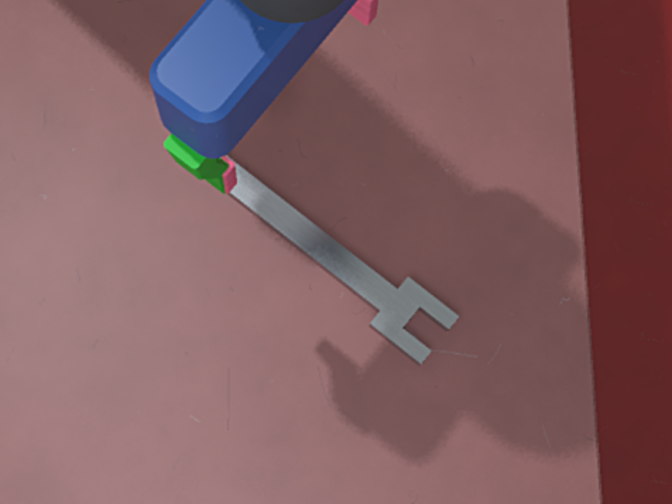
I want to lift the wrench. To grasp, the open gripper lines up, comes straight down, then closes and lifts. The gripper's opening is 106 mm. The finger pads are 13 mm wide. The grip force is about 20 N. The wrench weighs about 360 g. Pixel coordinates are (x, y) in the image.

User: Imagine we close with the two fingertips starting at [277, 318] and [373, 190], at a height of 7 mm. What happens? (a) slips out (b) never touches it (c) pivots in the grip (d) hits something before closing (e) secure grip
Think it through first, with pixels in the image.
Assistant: Way in: clear.
The fingers overlap it by 4 mm from their tips.
Width at the pads: 18 mm
Once gripped, the pads press on it head-on.
Weight: about 360 g
Center of mass: [319, 247], 6 mm horizontally from the middle of where it's gripped
The pads can hold that.
Answer: e
